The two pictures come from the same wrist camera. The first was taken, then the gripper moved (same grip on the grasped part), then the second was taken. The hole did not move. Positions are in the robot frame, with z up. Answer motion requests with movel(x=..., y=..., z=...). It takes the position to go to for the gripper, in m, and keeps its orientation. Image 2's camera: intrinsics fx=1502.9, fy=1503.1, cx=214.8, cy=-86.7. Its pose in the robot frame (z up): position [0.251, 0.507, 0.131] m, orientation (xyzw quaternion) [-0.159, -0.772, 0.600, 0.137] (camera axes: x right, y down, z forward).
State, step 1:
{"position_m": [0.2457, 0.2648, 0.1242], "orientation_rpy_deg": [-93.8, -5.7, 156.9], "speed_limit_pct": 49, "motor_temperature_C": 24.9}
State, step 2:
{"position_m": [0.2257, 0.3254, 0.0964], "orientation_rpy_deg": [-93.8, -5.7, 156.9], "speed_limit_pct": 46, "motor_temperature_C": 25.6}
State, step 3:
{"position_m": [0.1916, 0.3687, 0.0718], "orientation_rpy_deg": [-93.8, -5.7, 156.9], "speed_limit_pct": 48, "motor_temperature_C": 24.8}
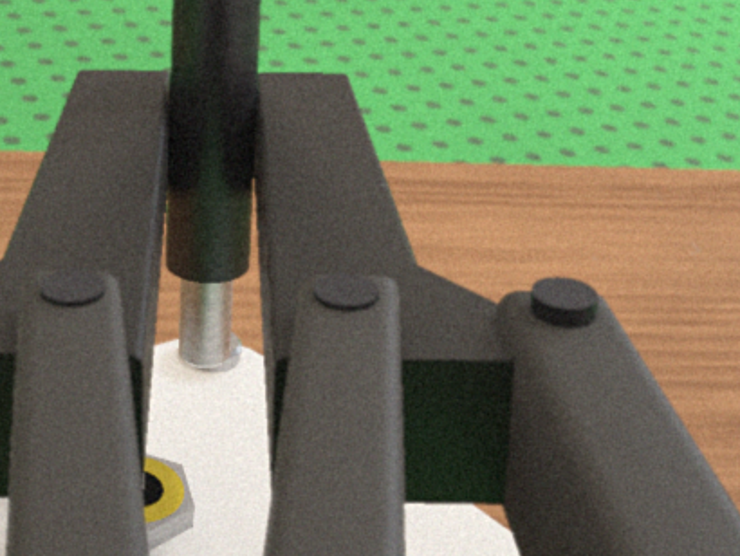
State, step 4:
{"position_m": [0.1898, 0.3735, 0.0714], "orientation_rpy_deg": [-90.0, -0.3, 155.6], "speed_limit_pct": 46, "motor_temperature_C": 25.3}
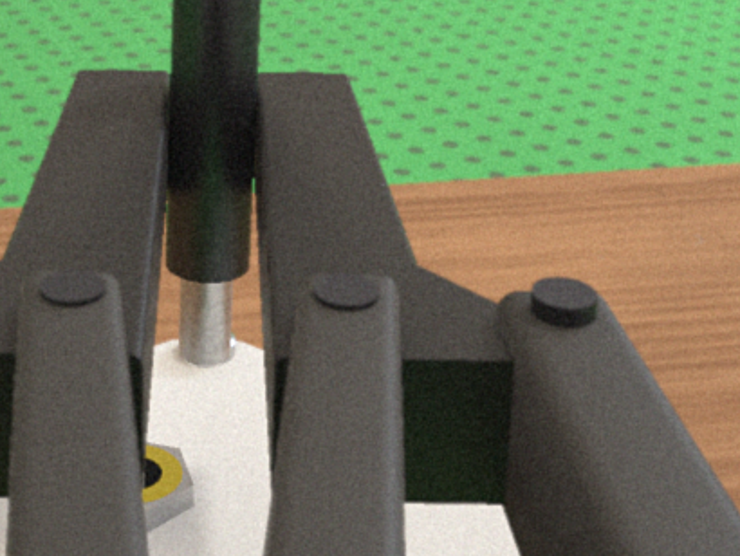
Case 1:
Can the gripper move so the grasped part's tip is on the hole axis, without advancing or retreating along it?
movel(x=0.1990, y=0.3771, z=0.0714)

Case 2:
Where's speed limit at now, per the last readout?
46%
